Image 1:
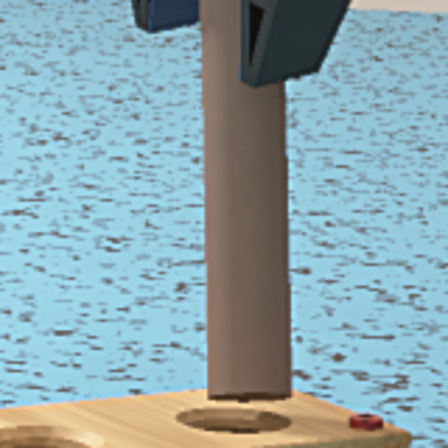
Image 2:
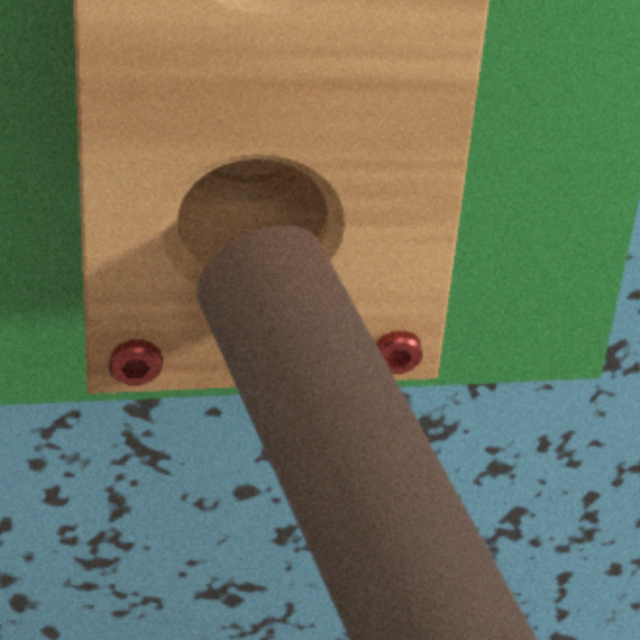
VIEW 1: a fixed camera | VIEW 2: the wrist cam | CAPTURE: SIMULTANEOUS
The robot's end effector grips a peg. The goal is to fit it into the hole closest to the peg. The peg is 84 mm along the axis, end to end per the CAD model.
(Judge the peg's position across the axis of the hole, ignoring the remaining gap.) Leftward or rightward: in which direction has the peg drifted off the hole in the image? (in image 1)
Rightward

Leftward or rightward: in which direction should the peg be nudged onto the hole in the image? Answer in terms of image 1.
Leftward

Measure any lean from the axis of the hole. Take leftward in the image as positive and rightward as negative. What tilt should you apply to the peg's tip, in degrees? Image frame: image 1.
3.8°

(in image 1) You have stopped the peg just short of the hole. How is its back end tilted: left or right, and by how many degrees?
Left, 3.8°

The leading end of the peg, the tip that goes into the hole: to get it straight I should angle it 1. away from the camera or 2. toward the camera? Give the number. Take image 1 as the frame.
1

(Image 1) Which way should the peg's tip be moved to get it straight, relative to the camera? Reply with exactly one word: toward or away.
away

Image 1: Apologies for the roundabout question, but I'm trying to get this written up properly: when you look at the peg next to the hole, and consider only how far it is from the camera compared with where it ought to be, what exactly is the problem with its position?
It's too far from the camera

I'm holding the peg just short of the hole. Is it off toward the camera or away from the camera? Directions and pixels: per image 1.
It's off away from the camera.
